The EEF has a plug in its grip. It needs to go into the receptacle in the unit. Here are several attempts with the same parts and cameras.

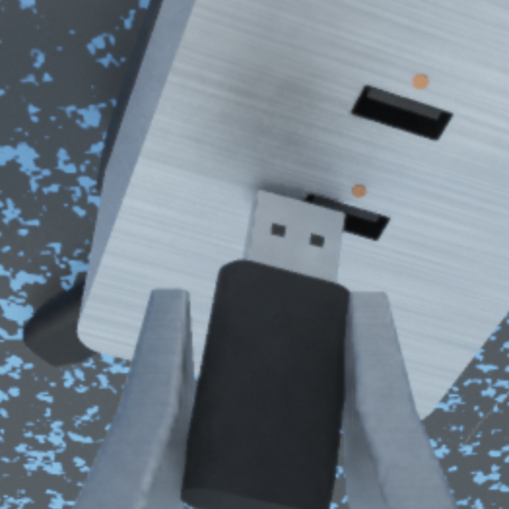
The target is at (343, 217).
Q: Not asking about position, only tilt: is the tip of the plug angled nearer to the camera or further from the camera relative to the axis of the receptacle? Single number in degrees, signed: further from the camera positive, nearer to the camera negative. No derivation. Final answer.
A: -12.6

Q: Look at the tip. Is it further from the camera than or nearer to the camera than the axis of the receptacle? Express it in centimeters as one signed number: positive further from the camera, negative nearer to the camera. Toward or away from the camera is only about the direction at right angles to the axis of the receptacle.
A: -0.26

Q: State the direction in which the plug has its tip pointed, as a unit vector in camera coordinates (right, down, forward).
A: [0.12, -0.85, 0.51]

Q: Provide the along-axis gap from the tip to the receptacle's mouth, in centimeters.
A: 0.10 cm

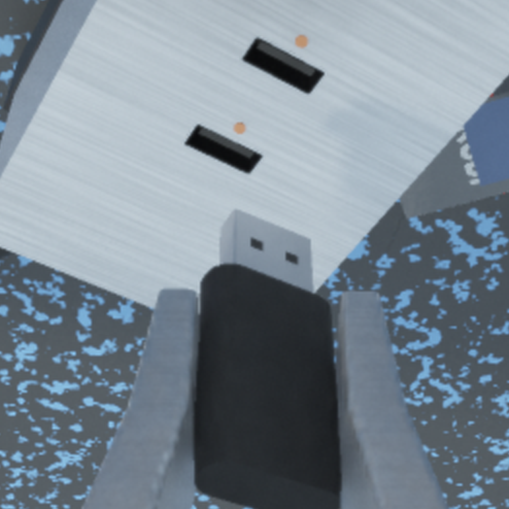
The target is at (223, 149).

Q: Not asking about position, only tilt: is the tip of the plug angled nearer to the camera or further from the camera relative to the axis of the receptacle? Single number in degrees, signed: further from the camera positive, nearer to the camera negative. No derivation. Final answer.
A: -0.5

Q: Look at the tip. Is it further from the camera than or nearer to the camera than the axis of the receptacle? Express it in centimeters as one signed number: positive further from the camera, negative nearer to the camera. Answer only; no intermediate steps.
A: -0.89

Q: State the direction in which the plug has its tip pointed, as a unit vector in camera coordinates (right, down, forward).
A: [-0.02, -0.72, 0.69]

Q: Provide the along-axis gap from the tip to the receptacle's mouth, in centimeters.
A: 3.00 cm

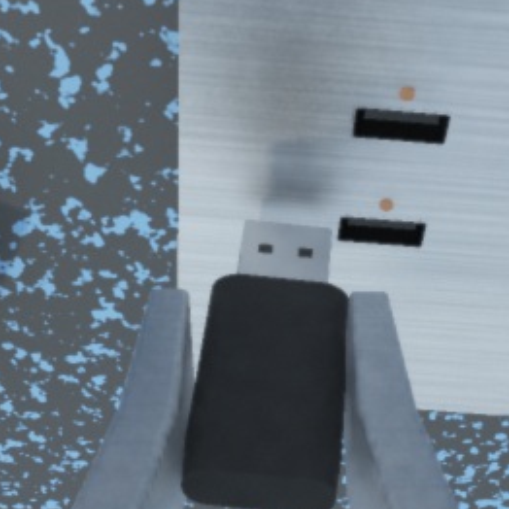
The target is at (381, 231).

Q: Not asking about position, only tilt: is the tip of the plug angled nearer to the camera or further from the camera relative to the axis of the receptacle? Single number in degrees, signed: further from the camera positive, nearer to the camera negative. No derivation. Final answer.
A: 0.3

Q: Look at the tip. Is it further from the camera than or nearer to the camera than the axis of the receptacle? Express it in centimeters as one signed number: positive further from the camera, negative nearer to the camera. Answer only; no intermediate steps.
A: -0.32

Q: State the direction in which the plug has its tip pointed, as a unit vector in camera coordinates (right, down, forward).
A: [0.07, -0.71, 0.70]

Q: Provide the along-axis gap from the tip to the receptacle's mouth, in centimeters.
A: 0.42 cm

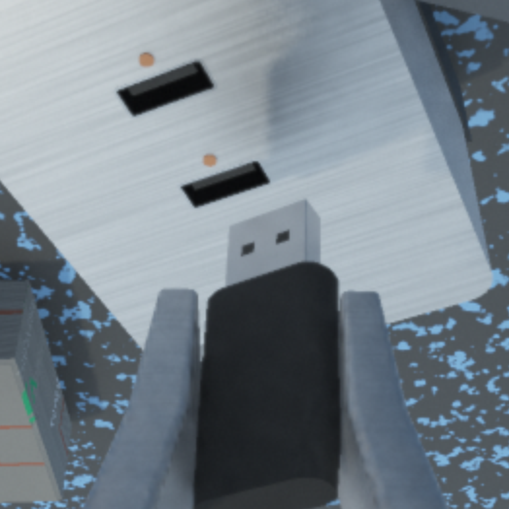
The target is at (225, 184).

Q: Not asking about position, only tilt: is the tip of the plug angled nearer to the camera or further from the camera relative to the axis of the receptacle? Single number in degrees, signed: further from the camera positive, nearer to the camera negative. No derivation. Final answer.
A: -3.4

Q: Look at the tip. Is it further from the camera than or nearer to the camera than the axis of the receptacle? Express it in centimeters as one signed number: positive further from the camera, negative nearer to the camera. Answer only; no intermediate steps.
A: -0.23

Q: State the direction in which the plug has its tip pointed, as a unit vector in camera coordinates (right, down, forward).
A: [0.02, -0.79, 0.62]

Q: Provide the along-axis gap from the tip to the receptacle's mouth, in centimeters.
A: 0.99 cm

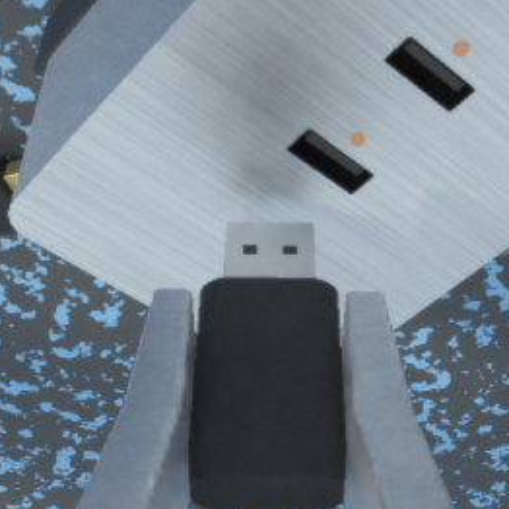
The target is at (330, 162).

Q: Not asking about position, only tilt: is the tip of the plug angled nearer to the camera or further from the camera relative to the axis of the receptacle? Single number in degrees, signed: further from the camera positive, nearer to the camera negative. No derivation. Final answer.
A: 0.0

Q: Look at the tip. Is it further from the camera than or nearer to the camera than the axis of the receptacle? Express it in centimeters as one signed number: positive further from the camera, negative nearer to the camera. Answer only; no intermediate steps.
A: 0.80

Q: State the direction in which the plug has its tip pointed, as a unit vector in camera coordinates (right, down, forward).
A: [-0.01, -0.72, 0.69]

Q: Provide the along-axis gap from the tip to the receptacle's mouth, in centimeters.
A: 0.52 cm

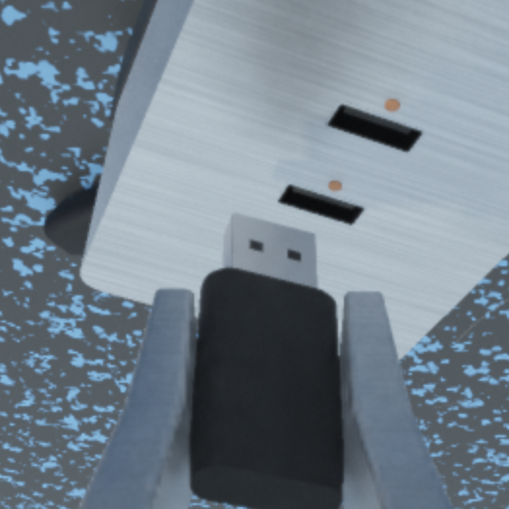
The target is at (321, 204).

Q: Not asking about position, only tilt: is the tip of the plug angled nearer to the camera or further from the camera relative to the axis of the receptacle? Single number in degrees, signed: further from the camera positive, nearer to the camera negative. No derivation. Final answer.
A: 11.3

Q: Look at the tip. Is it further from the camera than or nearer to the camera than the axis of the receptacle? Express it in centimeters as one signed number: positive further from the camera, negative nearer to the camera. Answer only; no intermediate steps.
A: -0.61

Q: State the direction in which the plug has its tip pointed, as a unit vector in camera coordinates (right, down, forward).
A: [-0.01, -0.72, 0.69]

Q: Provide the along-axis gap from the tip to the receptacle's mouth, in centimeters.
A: 1.06 cm

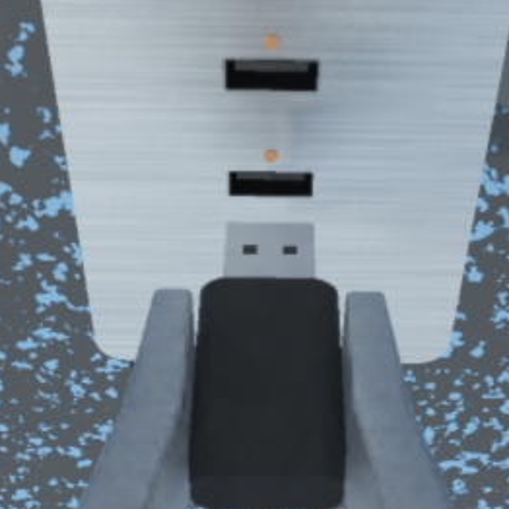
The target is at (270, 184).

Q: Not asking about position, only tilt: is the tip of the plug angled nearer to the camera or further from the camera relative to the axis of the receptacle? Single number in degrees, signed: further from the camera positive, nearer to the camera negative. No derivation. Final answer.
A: 0.0

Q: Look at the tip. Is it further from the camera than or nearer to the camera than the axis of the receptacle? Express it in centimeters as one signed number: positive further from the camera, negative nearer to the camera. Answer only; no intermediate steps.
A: 0.00

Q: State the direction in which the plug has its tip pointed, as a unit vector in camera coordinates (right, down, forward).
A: [-0.01, -0.72, 0.69]

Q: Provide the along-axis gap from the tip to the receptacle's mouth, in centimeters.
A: 1.06 cm

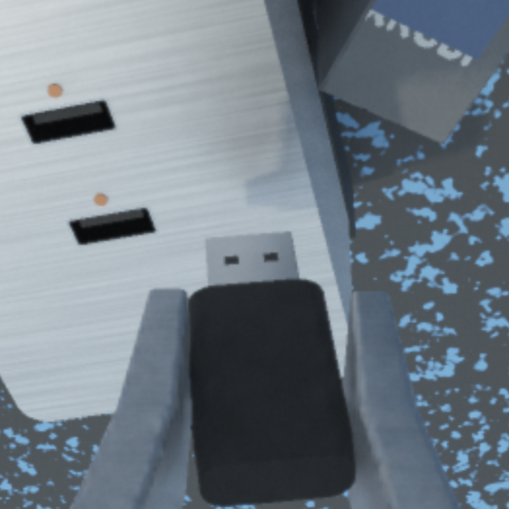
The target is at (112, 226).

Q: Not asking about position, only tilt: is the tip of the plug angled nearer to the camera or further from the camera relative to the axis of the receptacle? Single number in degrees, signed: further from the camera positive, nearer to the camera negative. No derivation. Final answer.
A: 3.2

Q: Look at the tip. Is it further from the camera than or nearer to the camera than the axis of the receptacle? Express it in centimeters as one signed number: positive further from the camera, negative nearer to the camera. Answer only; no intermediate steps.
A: -0.77

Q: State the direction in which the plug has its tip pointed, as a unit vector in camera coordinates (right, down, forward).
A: [-0.10, -0.64, 0.76]

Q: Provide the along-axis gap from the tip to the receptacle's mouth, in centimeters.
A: 0.96 cm
